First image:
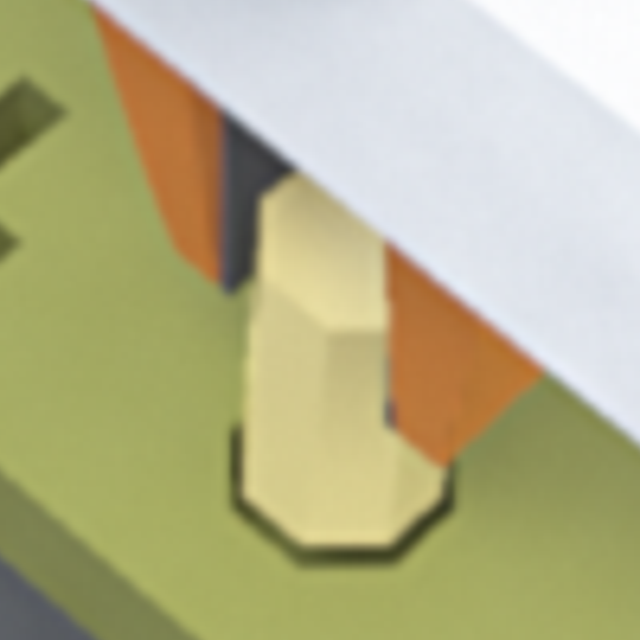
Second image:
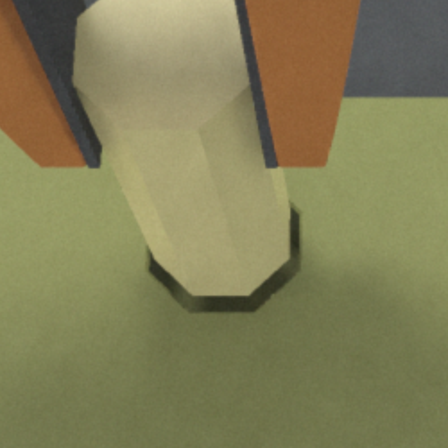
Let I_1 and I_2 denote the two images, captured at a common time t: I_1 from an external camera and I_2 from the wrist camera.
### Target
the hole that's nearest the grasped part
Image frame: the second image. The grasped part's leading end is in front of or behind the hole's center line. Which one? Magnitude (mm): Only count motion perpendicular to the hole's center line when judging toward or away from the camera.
0.2 mm behind
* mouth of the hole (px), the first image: (342, 468)
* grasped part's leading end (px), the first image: (341, 460)
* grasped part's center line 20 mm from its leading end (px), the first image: (356, 341)
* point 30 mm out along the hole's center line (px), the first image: (362, 288)
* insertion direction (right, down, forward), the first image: [-0.08, 0.51, 0.86]
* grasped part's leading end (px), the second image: (222, 233)
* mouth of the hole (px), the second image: (224, 241)
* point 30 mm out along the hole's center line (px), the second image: (180, 100)
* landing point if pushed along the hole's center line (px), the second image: (224, 239)
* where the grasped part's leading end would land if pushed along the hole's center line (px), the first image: (340, 469)
